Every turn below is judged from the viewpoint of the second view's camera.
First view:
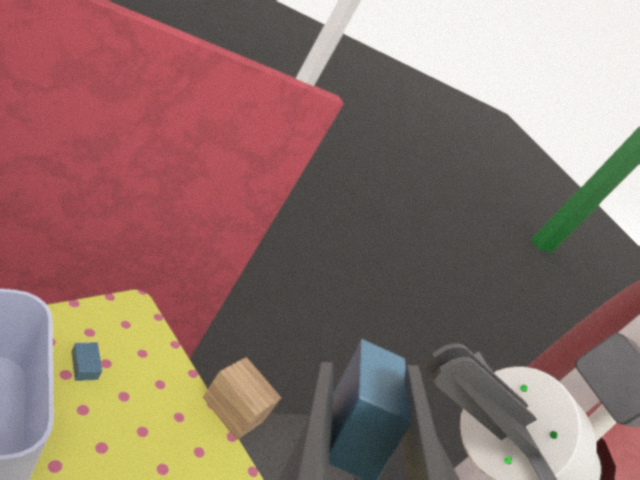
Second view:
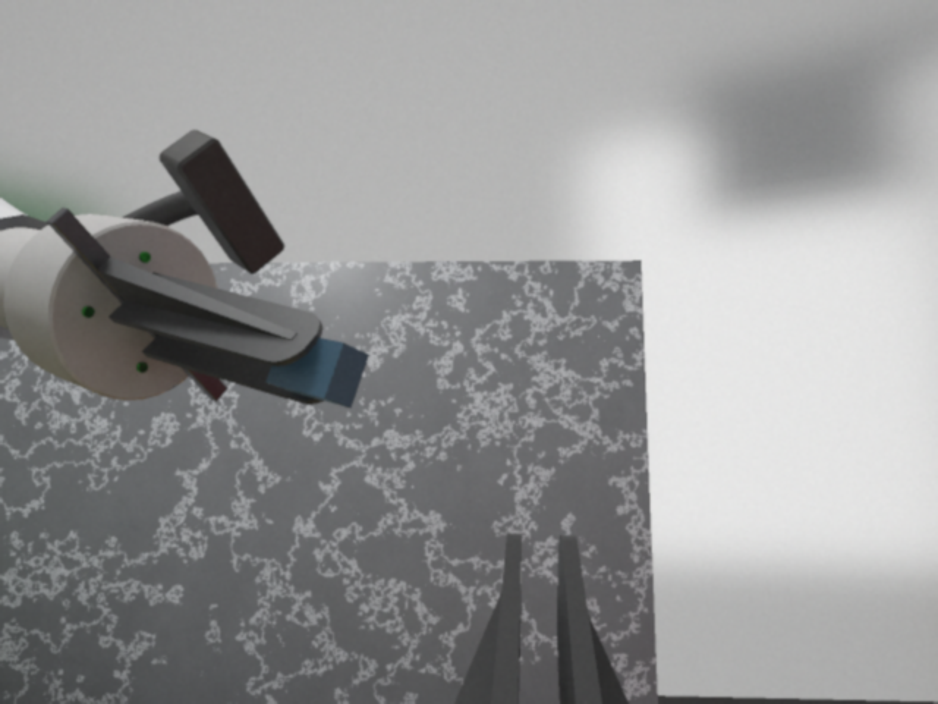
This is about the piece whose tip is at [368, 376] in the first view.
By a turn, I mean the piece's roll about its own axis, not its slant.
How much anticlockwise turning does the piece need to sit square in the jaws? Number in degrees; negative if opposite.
-24.3
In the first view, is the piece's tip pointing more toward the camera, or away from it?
Away
